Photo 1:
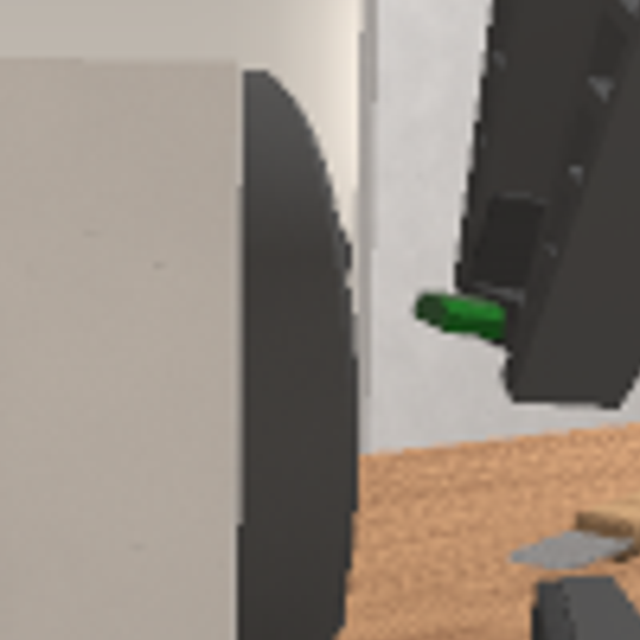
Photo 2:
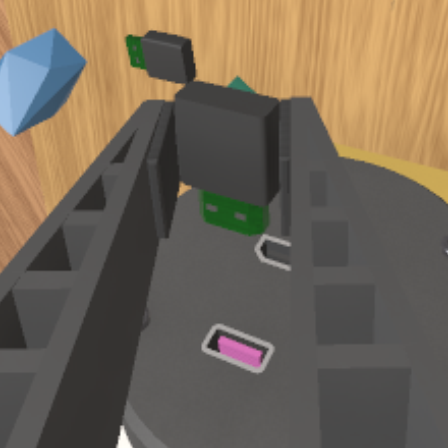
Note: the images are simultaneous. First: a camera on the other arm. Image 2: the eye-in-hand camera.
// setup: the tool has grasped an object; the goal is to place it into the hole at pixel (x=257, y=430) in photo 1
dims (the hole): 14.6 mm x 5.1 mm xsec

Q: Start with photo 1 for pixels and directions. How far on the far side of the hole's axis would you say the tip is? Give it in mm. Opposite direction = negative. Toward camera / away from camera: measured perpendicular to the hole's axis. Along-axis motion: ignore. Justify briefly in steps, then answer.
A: Photo 1: tip at [429, 309], hole at [257, 430]
Photo 2: tip at [232, 222], hole at [288, 256]
Let g be the gap along the axis, d the offset away from photo 1's camera, and s the offset downward in photo 1
s ≈ -16.5 mm
In photo 1 it looks 25.3 mm out along the axis: 0.97 g - 0.24 d - 0.01 s = 25.3
In photo 2 it looks -10.4 mm across the axis (right is positive): -0.78 d + 0.63 s = -10.4
Solving: g = 25.9 mm, d = 0.0 mm
Answer: 0.0
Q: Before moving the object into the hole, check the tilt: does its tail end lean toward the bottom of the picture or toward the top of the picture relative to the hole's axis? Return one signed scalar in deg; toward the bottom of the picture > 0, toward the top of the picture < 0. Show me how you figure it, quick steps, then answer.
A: Tip at [429, 309]
10 mm back along its center line: [493, 317]
If it were straight, that would be at [494, 308]
The difference has a component of 9.5 px toward the bottom of the picture
At about 6.89 px/mm, that's 9.5 / 6.89 = 1.4 mm
Its tail end leans asin(1.4 / 10) = 8° that way, so its tip points toward the top of the picture
Answer: 8
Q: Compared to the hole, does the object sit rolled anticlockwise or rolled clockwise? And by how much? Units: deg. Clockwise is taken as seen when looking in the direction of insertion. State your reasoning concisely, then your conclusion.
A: Across its tip, its midline runs from [426, 324] to [432, 293]
Matched to the hole, that would run from [426, 324] to [431, 293]
So it's rolled about 1° anticlockwise
Answer: anticlockwise, 1°
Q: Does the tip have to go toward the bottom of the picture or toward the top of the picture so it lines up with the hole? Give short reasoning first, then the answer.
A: Tip at [429, 309], hole at [257, 430]
Gap along the axis ≈ 26.0 mm
Pushed straight in, it lands at [253, 312]
Its miss has a component of 118.0 px toward the top of the picture
Scale that way ≈ 7.16 px/mm
Offset = 118.0 / 7.16 = 16.5 mm
Answer: down
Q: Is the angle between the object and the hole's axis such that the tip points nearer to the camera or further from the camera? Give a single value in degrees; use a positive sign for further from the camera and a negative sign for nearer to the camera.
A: -1
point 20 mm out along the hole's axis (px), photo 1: [393, 425]
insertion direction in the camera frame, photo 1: [-0.96, 0.03, -0.27]
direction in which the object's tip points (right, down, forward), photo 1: [-0.95, -0.11, -0.29]
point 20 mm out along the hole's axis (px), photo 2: [282, 192]
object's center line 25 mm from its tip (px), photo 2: [227, 112]
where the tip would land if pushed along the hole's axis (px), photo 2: [245, 308]
